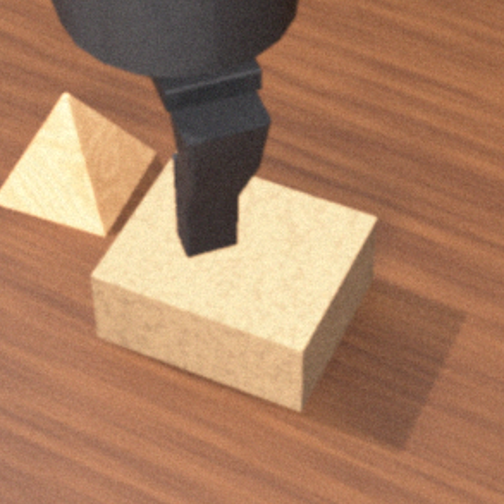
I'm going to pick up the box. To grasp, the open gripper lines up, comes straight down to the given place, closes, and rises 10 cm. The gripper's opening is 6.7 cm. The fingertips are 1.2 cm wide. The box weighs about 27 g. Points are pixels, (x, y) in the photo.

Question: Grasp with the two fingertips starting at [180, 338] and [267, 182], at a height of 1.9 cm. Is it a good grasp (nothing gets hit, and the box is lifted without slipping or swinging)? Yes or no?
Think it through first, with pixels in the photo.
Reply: Way in: clear.
The fingers overlap it by 0.9 cm from their tips.
Width at the pads: 5.5 cm
Once gripped, the pads press on it head-on.
Weight: about 27 g
Center of mass: [236, 277], 0.5 cm horizontally from the middle of where it's gripped
The pads can hold that.
Answer: Yes
